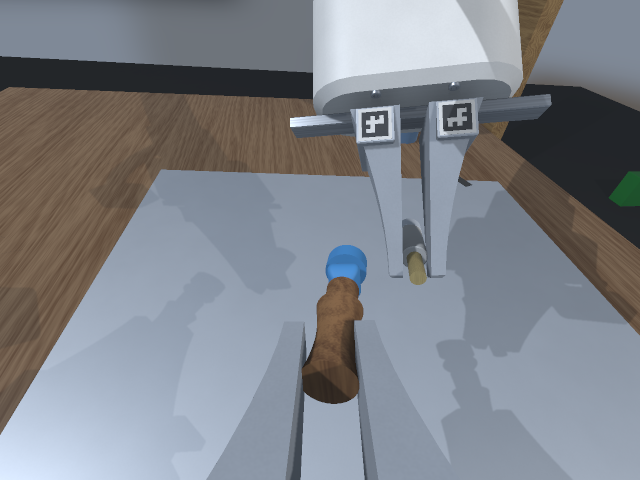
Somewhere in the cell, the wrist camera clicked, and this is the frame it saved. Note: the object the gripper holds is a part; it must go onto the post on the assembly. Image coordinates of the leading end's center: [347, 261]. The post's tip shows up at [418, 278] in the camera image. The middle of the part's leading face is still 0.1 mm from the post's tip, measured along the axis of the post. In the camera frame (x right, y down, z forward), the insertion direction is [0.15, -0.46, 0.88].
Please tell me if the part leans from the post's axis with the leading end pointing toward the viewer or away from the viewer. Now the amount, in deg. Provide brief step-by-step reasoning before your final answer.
Leading end at [347, 261]
50 mm back along its center line: [334, 341]
If it were straight, that would be at [334, 341]
The difference has a component of 0.0 px away from the viewer
At about 2.33 px/mm, that's 0.0 / 2.33 = 0.0 mm
Its tail end leans asin(0.0 / 50) = 0° that way
Answer: 0°
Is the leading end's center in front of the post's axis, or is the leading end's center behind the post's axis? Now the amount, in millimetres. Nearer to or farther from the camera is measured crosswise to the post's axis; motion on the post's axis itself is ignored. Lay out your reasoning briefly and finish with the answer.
Leading end at [347, 261], post at [418, 278]
Gap along the axis ≈ 0.1 mm
Pushed straight on, it lands at [347, 261]
Its miss has a component of 17.4 px toward the viewer
Scale that way ≈ 1.86 px/mm
Offset = 17.4 / 1.86 = 9.4 mm
Answer: 9.4 mm in front
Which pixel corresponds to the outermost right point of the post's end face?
[426, 278]
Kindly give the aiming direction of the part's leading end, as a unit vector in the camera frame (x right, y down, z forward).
[0.15, -0.46, 0.88]
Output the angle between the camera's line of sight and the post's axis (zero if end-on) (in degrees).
34
